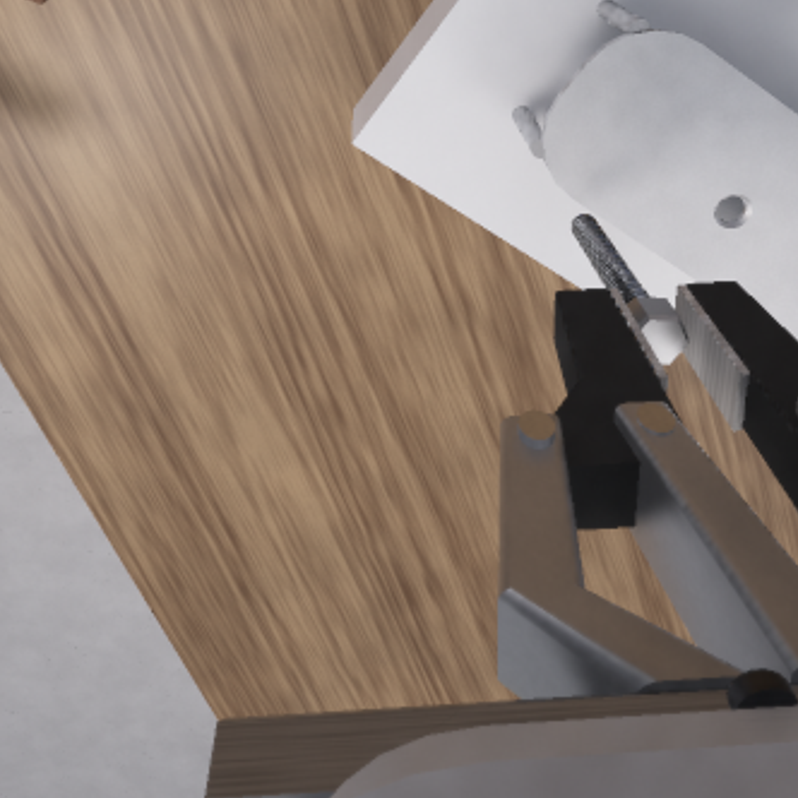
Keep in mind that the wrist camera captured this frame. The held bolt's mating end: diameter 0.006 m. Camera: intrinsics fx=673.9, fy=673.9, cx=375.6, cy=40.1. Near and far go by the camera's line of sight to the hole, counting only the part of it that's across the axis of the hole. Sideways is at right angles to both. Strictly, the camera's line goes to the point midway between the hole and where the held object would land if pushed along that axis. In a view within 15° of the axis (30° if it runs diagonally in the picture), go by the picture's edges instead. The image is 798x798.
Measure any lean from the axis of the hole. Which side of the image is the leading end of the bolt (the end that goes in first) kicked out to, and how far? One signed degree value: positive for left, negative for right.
2°
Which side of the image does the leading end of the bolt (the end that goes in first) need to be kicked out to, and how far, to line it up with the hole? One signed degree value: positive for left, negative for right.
-2°
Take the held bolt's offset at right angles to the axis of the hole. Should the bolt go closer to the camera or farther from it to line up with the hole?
Farther
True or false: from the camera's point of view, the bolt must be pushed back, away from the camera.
True
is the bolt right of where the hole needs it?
no
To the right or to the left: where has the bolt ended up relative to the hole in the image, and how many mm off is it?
To the left, 28.0 mm
